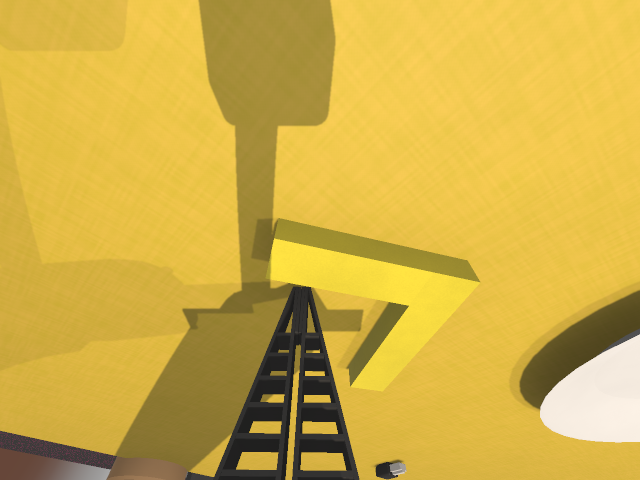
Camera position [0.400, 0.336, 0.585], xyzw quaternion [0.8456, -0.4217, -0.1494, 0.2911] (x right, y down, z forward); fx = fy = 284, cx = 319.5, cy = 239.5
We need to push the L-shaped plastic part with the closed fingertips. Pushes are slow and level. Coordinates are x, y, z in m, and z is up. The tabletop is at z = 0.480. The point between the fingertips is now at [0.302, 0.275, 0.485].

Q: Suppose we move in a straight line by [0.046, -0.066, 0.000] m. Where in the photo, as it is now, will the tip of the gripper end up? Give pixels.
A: [453, 298]

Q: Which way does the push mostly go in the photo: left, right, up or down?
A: right

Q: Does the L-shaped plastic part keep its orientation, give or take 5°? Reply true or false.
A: false
